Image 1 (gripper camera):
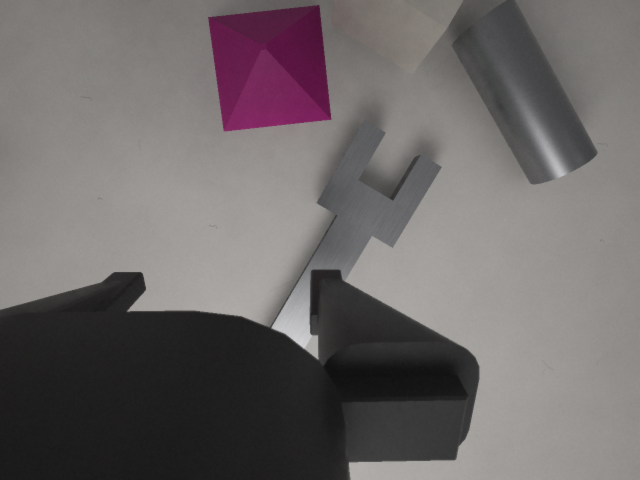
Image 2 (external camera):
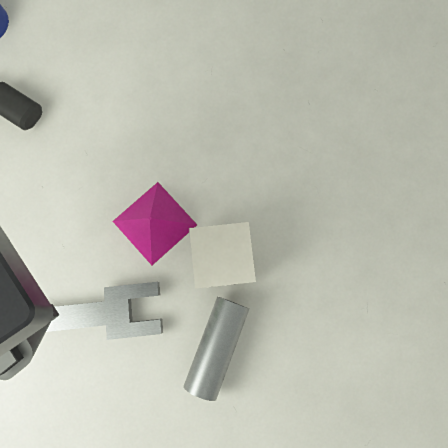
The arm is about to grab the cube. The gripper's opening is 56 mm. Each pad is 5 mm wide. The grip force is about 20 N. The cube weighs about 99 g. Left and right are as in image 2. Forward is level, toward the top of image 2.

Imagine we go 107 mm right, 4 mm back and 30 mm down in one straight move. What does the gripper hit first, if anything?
Nothing
